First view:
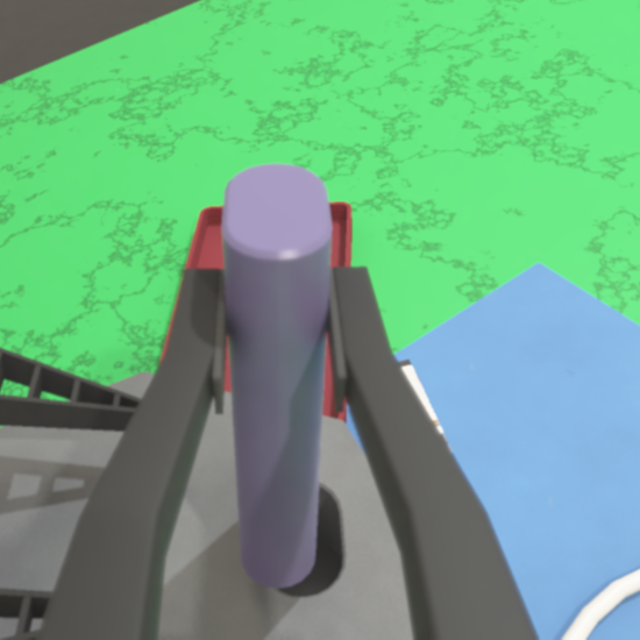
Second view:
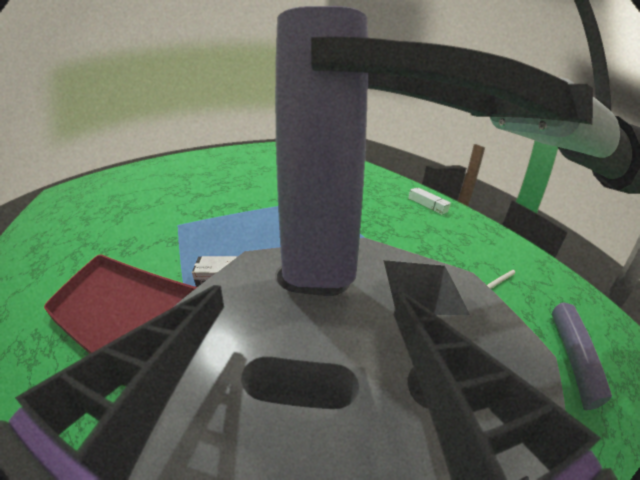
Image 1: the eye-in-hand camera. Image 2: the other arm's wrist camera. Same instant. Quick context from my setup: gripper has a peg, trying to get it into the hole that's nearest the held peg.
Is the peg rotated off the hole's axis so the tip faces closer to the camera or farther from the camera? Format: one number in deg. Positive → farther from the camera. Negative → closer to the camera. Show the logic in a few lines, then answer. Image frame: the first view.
Tip at (277, 534)
50 mm back along its center line: (277, 433)
If it were straight, that would be at (257, 445)
The difference has a component of 9.1 px farther from the camera
At about 2.88 px/mm, that's 9.1 / 2.88 = 3.2 mm
Its upper end leans asin(3.2 / 50) = 4° that way, so its tip points closer to the camera
=> -4
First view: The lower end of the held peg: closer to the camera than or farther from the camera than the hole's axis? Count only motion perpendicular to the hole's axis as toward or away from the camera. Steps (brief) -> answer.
The first view: tip at (277, 534), hole at (302, 535)
The second view: tip at (319, 275), hole at (312, 277)
Let g be the gap along the axis, d the offset away from the first view's camera, and s the offset to the right in the first view
s ≈ -8.0 mm
In the first view it looks 1.6 mm out along the axis: 0.49 g + 0.87 d + 0.03 s = 1.6
In the second view it looks 1.1 mm out along the axis: 0.76 g - 0.09 d + 0.65 s = 1.1
Solving: g = 8.0 mm, d = -2.4 mm
=> closer
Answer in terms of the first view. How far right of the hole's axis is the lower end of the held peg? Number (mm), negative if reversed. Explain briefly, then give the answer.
Tip at (277, 534), hole at (302, 535)
Gap along the axis ≈ 8.0 mm
Pushed straight in, it lands at (280, 546)
Its miss has a component of 23.7 px left
Scale that way ≈ 2.97 px/mm
Offset = 23.7 / 2.97 = 8.0 mm
=> -8.0
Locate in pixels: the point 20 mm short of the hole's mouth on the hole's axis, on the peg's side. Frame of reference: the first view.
(296, 503)
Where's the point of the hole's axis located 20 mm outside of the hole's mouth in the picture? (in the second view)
(315, 248)
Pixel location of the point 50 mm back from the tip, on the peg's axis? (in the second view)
(320, 181)
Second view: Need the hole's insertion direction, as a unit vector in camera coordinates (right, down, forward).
[-0.09, 0.84, 0.53]
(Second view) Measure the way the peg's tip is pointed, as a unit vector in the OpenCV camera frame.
[-0.01, 0.90, 0.43]
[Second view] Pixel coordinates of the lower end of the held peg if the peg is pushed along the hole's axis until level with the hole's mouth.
(318, 286)
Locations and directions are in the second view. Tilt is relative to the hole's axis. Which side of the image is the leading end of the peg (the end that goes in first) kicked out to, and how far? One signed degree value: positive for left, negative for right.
-5°
